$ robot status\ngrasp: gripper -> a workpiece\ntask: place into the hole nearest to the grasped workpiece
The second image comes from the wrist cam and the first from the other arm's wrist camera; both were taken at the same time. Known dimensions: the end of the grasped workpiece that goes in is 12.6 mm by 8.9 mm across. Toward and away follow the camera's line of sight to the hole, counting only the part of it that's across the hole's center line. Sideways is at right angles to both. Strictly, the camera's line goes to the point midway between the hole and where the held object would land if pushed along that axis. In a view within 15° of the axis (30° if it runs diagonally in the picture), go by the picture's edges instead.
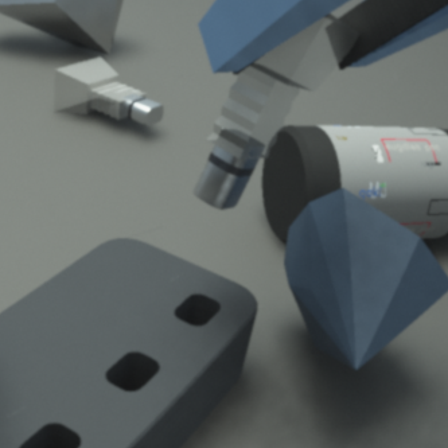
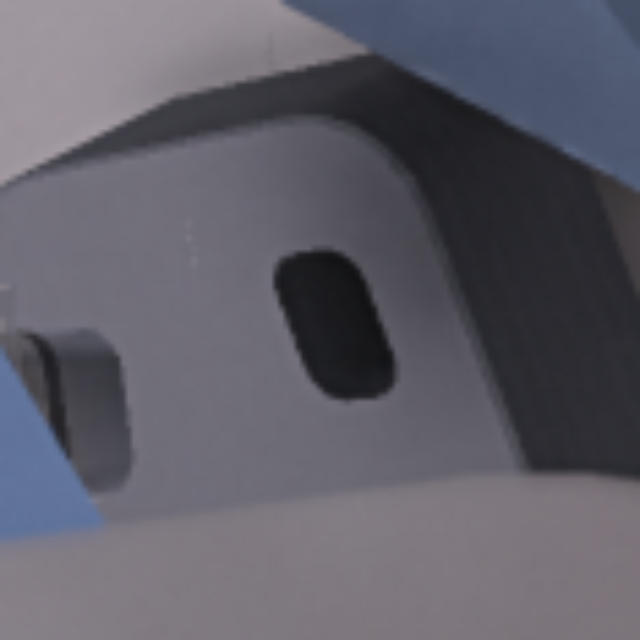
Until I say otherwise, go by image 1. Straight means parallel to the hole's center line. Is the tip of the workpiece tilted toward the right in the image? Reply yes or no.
no
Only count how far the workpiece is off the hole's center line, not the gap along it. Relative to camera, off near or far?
Far
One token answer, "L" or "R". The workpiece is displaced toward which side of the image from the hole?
L
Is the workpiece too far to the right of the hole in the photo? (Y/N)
N
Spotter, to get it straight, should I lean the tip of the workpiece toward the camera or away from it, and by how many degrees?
Away from the camera, 13°
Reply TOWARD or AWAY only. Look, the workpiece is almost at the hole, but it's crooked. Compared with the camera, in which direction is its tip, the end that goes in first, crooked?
TOWARD
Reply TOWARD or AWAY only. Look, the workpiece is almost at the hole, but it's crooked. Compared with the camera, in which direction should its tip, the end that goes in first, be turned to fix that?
AWAY
